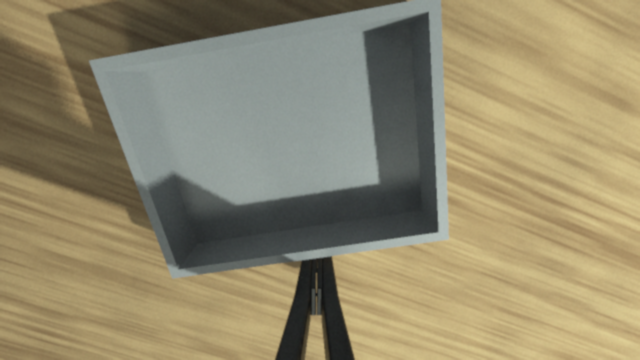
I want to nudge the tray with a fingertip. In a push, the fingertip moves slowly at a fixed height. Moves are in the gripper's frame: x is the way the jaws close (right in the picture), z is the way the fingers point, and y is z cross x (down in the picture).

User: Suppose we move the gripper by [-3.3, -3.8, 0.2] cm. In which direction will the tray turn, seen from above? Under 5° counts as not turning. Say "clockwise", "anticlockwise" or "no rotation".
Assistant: clockwise

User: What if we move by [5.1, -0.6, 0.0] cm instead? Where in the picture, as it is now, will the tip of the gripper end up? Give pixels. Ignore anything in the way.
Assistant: [421, 258]

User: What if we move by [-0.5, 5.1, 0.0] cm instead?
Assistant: [305, 340]
